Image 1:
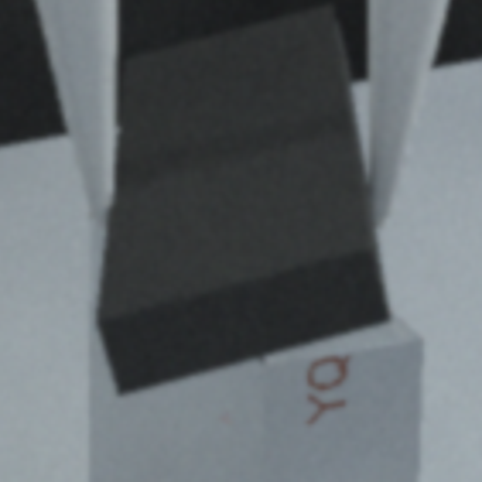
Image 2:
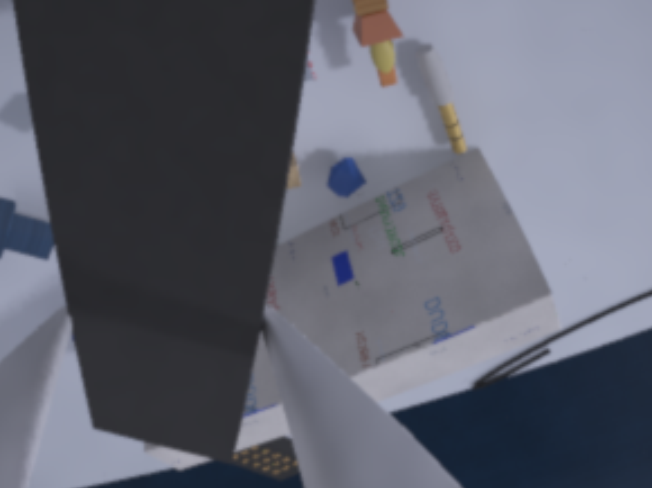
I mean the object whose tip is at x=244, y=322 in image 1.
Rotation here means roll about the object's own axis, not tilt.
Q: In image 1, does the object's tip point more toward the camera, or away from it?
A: Toward
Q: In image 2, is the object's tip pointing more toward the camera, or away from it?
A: Away
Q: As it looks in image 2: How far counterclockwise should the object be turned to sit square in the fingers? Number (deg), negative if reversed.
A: 16.0
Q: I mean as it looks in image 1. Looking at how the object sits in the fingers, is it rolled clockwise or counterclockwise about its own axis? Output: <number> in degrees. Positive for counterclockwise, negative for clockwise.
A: 16.0
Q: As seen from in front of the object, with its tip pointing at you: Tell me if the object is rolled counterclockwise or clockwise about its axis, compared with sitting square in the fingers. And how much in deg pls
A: 16.0° counterclockwise
